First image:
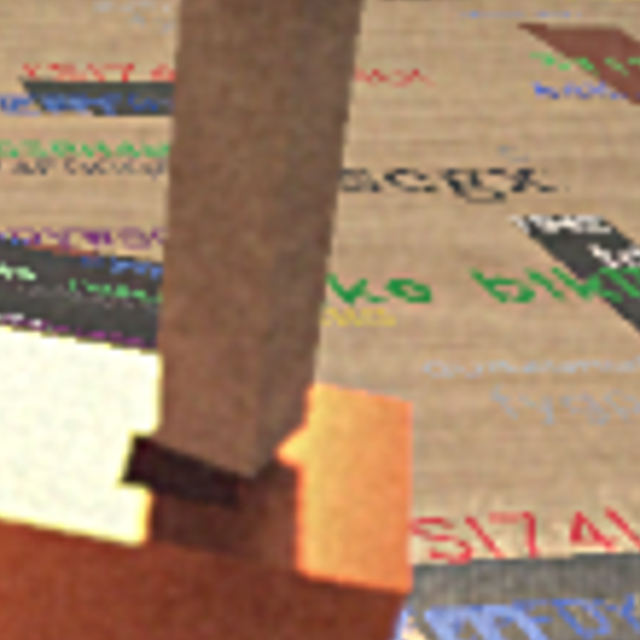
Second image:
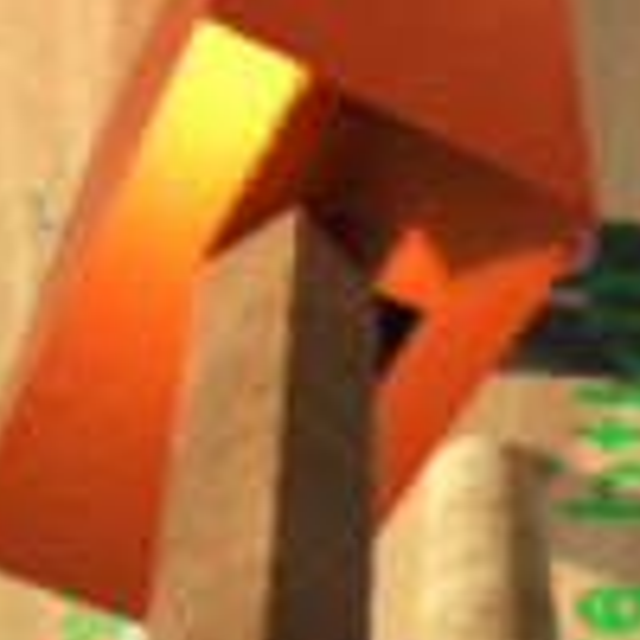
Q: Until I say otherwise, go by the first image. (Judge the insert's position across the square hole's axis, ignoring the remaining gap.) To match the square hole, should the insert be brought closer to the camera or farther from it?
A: Closer

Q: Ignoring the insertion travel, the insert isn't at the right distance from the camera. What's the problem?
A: It's too far from the camera.

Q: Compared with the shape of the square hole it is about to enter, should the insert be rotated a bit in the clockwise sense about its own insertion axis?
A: No

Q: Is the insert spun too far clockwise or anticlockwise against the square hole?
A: clockwise

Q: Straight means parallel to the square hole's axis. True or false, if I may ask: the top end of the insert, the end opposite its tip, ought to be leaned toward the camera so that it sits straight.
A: False

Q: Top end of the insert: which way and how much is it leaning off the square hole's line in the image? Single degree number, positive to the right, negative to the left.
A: -6°

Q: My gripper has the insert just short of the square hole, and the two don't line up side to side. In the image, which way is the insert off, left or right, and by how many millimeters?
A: Right, 2.8 mm
